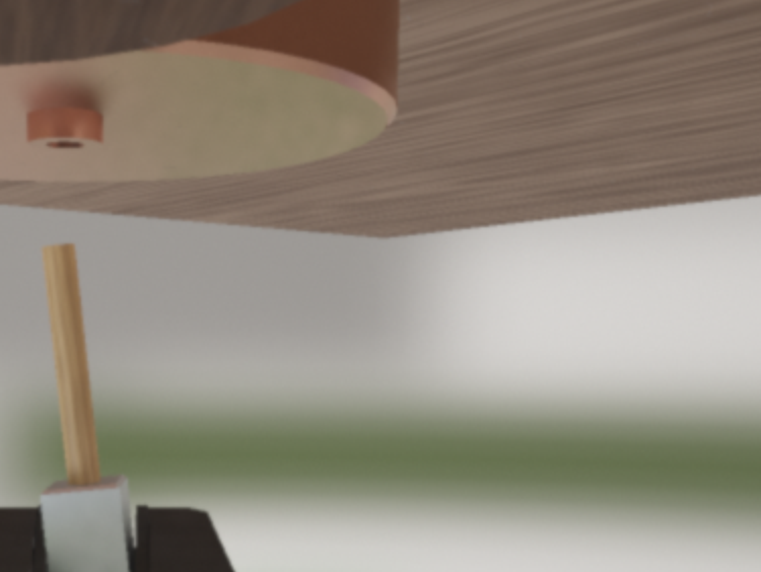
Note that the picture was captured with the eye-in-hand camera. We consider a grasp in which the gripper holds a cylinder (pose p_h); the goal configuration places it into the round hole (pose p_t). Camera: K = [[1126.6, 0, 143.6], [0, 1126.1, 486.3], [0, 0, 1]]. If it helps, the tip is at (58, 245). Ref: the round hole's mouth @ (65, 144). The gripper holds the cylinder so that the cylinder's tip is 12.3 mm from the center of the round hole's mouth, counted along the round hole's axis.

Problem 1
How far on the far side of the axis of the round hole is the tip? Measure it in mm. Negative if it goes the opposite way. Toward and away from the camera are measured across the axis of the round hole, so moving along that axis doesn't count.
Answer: -0.3
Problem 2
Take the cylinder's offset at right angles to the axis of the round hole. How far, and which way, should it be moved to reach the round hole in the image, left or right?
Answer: 1.0 mm right
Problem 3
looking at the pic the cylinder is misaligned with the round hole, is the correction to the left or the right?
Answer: to the right
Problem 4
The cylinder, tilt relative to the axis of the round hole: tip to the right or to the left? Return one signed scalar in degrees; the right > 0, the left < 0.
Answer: -6
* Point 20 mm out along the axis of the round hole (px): (66, 308)
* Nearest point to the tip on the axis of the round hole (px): (66, 246)
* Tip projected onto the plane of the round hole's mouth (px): (57, 144)
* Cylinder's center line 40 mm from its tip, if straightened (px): (61, 563)
